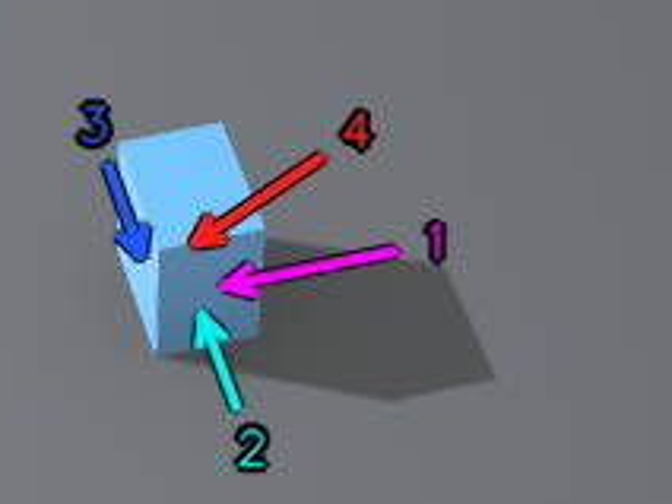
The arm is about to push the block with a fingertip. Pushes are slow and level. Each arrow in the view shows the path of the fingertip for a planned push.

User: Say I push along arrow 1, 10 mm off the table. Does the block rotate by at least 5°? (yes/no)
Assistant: yes
